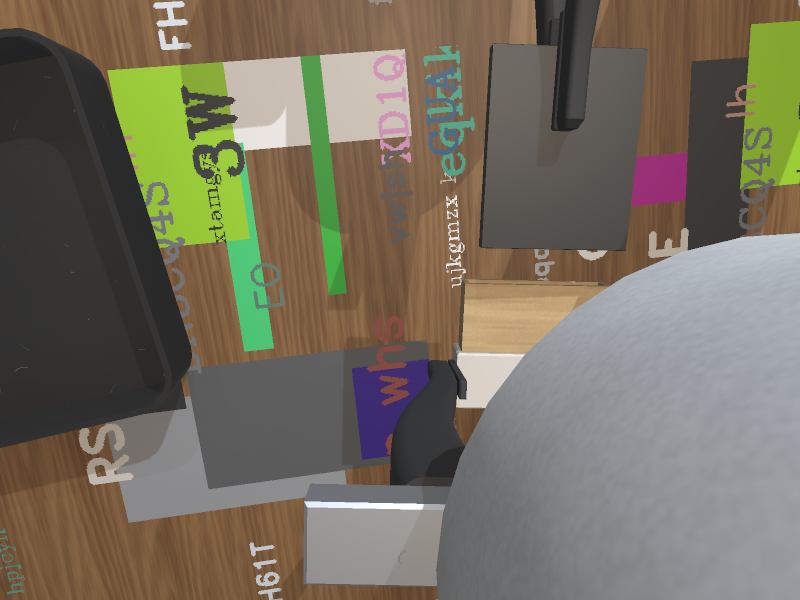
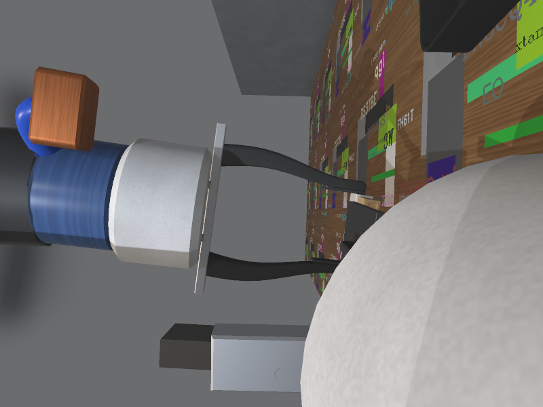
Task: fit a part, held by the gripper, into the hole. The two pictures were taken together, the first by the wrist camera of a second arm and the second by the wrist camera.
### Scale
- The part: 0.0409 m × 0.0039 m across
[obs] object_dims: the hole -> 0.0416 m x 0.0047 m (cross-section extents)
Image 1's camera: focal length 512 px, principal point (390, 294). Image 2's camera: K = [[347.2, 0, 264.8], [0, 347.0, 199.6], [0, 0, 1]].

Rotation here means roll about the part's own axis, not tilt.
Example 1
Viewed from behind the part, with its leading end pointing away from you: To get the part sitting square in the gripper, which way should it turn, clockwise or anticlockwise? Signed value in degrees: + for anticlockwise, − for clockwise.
4.9
